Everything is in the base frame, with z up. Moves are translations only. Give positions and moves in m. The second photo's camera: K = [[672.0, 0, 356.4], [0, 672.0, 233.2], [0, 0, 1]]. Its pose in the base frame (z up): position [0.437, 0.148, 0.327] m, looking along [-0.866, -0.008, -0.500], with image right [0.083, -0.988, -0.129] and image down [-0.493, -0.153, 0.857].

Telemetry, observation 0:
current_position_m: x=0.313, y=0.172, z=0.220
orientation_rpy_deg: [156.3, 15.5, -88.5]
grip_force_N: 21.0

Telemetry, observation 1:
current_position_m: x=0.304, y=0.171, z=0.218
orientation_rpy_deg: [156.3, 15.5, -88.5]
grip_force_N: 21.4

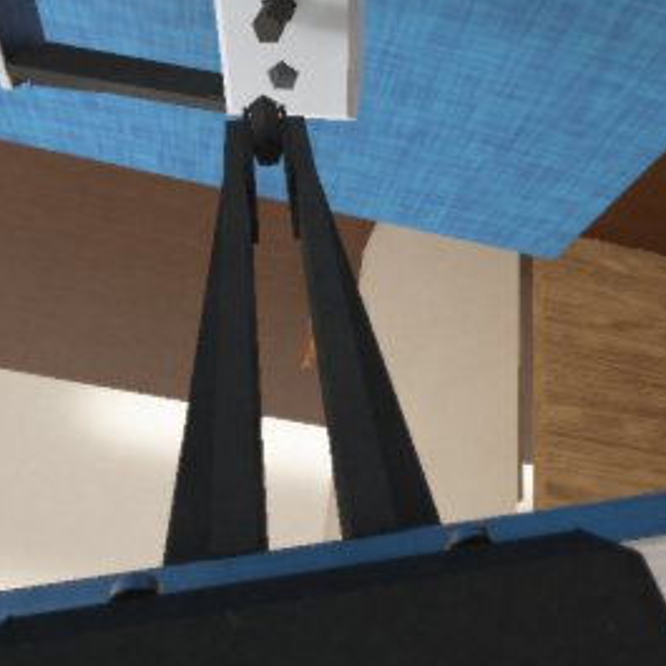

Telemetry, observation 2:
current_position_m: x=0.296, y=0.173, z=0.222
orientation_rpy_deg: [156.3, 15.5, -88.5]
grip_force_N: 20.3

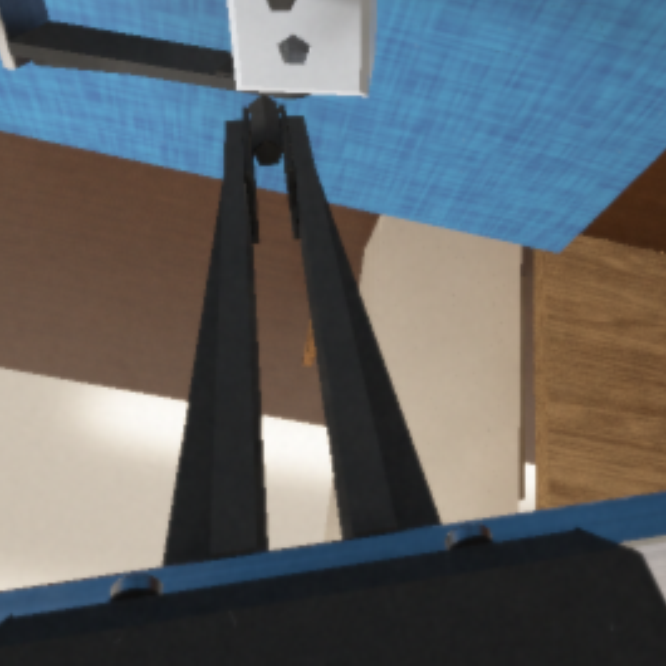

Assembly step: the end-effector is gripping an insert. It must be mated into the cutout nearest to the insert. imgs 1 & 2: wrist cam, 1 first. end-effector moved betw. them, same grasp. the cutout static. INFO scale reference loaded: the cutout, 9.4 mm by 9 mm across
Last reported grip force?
20.3 N
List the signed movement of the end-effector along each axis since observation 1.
x=-0.008, y=0.002, z=0.004
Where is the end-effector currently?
x=0.296, y=0.173, z=0.222
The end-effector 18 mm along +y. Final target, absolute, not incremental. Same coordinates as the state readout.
x=0.296, y=0.191, z=0.222
